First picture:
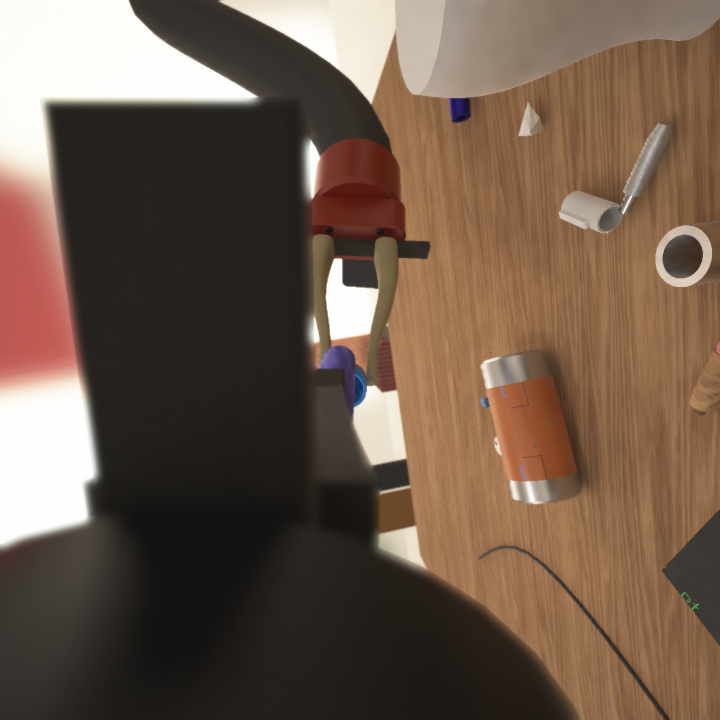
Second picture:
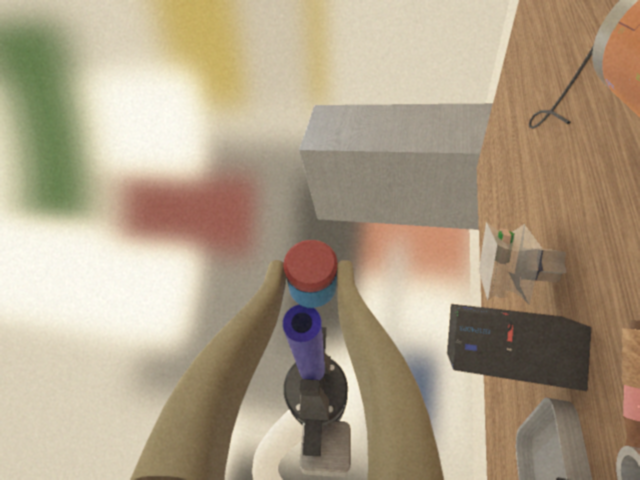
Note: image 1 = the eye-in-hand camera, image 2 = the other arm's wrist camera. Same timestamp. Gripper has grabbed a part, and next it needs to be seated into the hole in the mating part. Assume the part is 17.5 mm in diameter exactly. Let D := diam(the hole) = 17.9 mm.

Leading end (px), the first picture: [339, 361]
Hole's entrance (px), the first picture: [346, 389]
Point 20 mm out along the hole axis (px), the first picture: [345, 400]
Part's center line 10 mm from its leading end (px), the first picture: [338, 365]
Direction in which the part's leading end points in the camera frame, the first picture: [0.00, -0.20, 0.98]
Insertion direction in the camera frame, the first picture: [0.00, -0.20, 0.98]
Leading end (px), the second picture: [301, 322]
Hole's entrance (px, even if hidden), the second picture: [312, 285]
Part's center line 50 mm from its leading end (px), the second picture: [307, 349]
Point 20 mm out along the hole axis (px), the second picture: [314, 300]
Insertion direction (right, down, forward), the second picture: [-0.02, -0.50, -0.87]
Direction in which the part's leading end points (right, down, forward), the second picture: [-0.02, -0.50, -0.87]
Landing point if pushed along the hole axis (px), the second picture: [301, 320]
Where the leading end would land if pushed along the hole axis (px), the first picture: [339, 360]
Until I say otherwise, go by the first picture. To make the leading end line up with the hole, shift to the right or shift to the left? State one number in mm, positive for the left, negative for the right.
-3.9
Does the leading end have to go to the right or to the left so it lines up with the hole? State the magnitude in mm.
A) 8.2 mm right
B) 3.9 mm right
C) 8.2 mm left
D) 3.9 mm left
B
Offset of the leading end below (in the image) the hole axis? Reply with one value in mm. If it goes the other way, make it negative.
-16.7
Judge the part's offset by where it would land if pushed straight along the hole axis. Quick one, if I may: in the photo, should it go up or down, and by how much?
Down, 16.7 mm
